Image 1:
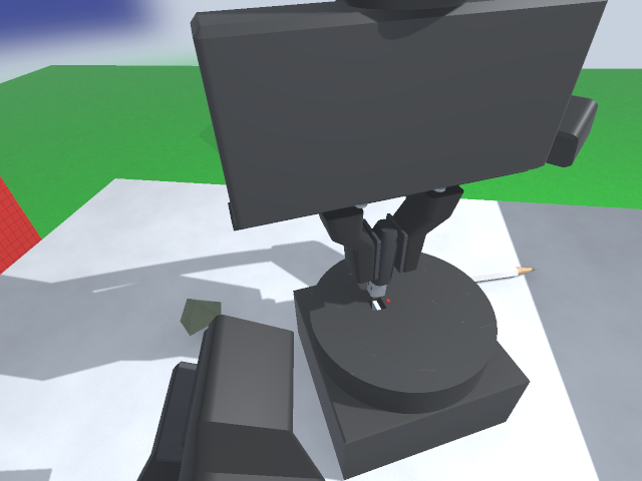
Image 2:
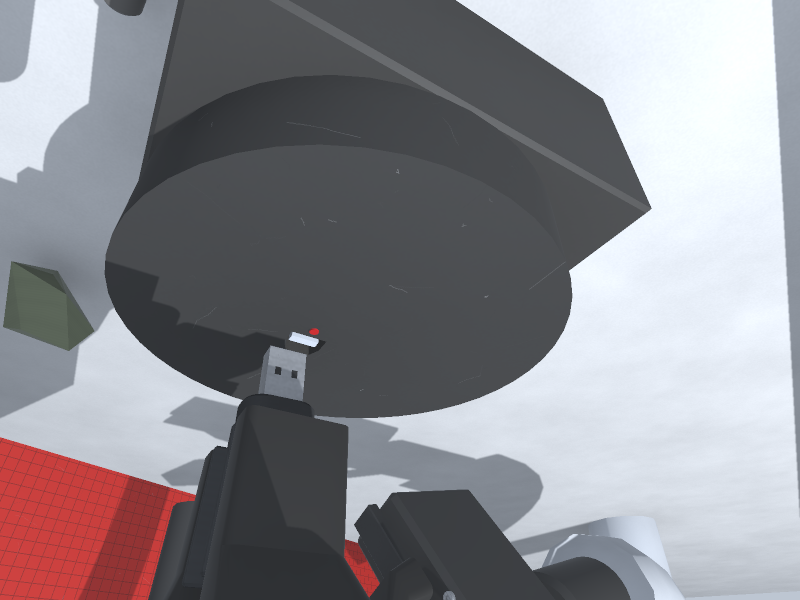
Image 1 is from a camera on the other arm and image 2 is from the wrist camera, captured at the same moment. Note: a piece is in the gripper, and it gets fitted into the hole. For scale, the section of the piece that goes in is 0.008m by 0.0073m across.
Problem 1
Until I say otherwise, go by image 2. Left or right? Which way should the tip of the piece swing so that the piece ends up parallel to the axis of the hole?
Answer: Right
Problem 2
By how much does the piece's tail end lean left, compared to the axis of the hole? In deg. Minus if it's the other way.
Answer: -2.4
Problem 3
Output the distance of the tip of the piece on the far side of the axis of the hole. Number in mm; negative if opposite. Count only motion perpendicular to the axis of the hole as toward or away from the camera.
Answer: -1.8
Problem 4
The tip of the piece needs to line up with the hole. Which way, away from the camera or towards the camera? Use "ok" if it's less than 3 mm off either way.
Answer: ok
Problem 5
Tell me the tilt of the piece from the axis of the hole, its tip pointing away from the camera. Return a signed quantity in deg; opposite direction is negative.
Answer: +2.4
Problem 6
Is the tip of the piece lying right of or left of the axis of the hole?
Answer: Left
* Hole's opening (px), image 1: (376, 304)
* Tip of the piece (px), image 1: (375, 291)
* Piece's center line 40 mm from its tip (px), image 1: (385, 233)
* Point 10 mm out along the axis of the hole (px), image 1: (378, 291)
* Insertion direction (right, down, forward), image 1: [0.04, 0.78, 0.63]
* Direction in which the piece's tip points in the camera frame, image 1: [-0.02, 0.77, 0.64]
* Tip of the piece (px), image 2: (282, 357)
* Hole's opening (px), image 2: (302, 344)
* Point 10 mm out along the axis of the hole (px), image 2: (297, 383)
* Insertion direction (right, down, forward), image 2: [0.00, -0.79, 0.61]
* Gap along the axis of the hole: 5.0 mm
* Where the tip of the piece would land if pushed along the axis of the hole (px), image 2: (286, 338)
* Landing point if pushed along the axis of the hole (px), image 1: (374, 298)
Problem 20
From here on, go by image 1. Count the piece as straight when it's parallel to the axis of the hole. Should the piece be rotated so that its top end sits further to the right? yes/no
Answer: no
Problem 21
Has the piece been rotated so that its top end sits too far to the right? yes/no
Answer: yes
